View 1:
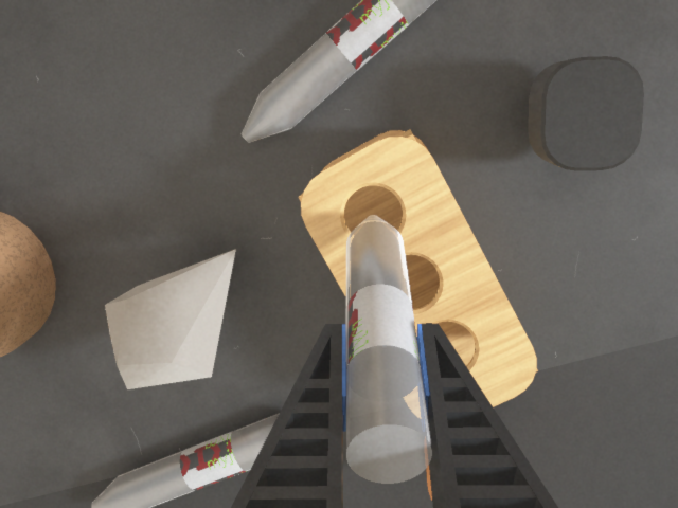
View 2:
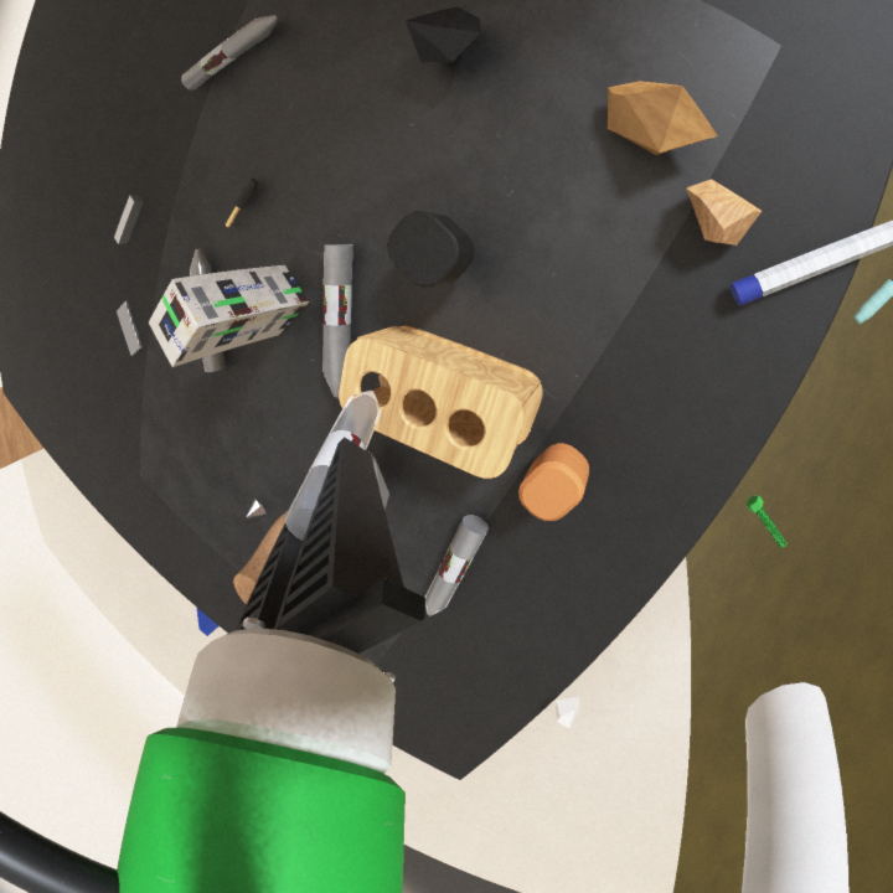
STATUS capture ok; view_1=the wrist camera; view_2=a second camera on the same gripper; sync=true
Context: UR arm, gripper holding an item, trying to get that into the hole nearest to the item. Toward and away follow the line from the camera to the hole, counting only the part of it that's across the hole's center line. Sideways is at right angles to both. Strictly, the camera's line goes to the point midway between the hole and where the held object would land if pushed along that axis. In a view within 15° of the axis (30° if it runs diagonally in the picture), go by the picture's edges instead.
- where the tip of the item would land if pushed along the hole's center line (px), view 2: (374, 392)
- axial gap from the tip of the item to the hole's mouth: 4.0 mm
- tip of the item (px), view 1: (372, 220)

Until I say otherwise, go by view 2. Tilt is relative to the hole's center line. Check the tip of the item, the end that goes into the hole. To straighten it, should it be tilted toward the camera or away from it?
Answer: Toward the camera
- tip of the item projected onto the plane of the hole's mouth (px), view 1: (373, 218)
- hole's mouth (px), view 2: (373, 390)
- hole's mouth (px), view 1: (372, 215)
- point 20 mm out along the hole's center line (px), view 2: (350, 402)

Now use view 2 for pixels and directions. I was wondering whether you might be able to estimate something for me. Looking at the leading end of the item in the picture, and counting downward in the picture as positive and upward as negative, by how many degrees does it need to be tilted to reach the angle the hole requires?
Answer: +18°
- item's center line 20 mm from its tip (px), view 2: (360, 415)
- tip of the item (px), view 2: (370, 394)

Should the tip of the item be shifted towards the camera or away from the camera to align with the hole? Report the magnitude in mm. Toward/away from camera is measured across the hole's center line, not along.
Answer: 0.4 mm away
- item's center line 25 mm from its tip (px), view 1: (376, 266)
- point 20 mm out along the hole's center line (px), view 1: (370, 227)
